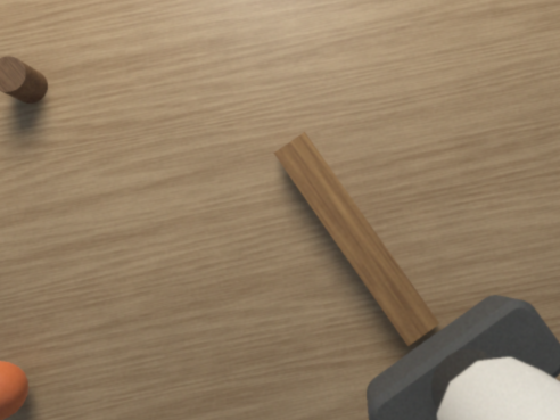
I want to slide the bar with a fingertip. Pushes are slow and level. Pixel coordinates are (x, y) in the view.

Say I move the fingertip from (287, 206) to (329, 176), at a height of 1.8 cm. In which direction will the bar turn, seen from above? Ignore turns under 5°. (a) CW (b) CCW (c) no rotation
a
